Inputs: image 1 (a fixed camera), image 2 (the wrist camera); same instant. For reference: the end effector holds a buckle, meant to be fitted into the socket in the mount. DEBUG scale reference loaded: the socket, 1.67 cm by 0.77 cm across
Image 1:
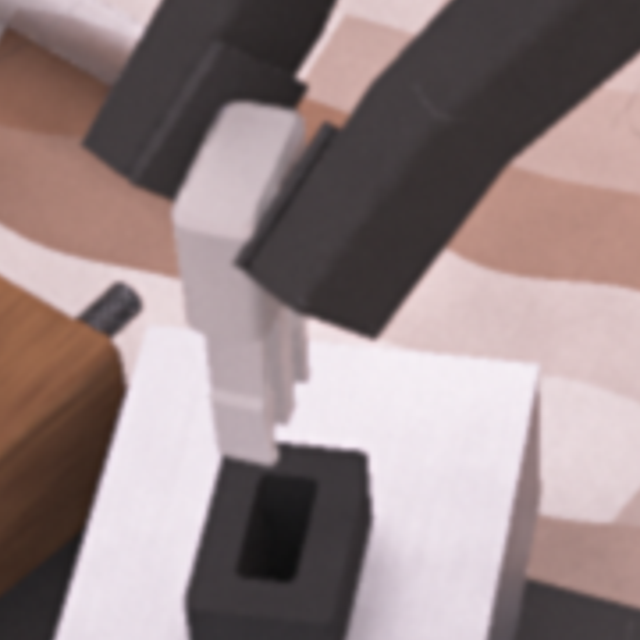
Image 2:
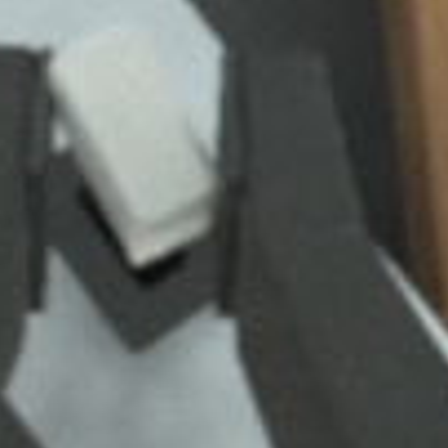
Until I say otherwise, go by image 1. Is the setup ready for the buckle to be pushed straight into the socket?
No. Turn the buckle 7 degrees counterclockwise, as seen from its tail end. Then guide it straight in.
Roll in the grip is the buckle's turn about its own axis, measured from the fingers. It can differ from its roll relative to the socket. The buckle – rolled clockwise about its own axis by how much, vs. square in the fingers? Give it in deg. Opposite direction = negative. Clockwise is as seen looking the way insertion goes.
-30
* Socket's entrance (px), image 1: (277, 527)
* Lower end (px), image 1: (264, 414)
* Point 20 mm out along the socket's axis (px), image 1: (266, 422)
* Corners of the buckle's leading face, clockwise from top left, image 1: (255, 363), (311, 375), (273, 465), (216, 453)
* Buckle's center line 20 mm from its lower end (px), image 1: (252, 301)
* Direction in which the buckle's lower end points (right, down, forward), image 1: [0.05, 0.67, 0.74]
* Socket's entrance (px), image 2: (130, 226)
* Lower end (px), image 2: (132, 199)
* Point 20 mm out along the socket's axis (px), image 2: (131, 201)
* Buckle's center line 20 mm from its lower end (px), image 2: (133, 168)
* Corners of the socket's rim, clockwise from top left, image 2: (69, 191), (117, 159), (192, 260), (144, 294)
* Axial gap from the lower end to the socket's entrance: 21.5 mm
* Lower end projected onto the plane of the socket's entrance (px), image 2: (131, 225)
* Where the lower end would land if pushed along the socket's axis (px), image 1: (276, 527)
